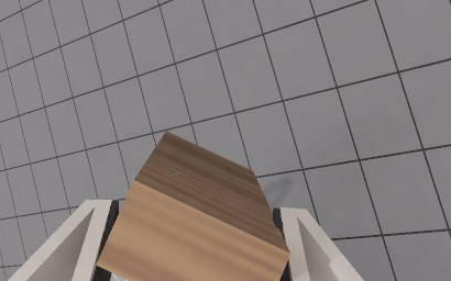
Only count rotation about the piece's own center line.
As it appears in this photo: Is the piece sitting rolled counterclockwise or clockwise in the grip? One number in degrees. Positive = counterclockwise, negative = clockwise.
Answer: -22
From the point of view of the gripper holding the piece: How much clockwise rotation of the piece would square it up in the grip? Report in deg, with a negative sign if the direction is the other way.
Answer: -22
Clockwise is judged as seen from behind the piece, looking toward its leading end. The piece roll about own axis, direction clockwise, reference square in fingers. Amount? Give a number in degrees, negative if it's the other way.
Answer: 22
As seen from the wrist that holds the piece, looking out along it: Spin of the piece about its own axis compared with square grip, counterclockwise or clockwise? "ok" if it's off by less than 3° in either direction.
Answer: clockwise
